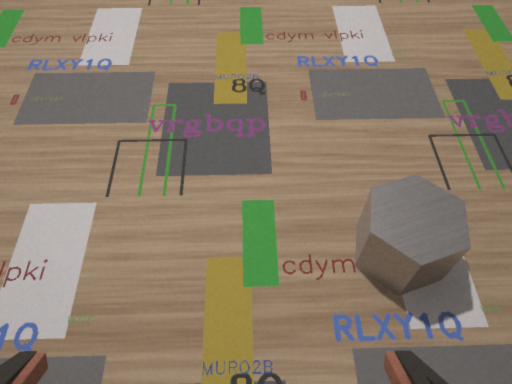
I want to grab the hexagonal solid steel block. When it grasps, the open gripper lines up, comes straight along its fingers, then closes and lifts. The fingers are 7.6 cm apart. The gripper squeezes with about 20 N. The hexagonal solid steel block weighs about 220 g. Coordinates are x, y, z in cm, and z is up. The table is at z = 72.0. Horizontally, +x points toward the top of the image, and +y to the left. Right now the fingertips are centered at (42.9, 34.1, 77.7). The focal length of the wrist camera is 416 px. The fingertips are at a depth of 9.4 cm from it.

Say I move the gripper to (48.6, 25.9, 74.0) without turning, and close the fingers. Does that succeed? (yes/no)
yes
